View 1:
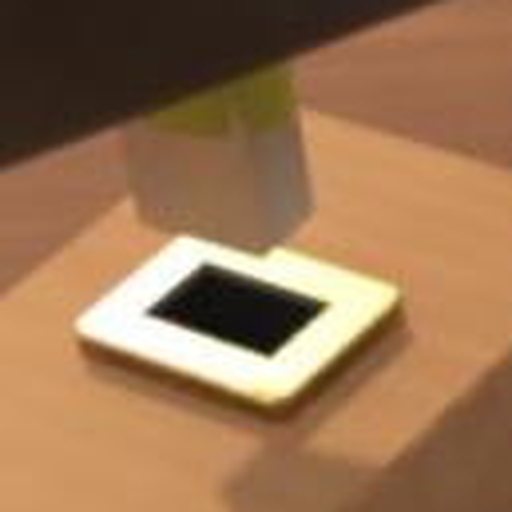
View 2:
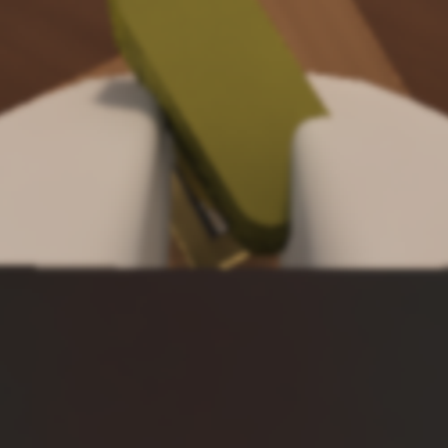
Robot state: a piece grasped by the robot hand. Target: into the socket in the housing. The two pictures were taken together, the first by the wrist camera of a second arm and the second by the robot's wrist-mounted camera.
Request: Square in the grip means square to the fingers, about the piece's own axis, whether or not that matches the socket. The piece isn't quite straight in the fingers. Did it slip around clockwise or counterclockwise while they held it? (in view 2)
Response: It slipped around counterclockwise, 32 degrees.

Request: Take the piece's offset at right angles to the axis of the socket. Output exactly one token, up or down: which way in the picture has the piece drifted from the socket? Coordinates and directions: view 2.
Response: down

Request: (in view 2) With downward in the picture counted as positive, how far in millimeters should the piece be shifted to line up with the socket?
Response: -2.1 mm

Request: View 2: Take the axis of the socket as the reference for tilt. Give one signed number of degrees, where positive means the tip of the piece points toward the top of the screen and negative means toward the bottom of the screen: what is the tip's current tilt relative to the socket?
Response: 2

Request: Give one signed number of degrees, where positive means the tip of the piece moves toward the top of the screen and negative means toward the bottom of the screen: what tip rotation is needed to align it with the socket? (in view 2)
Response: -2
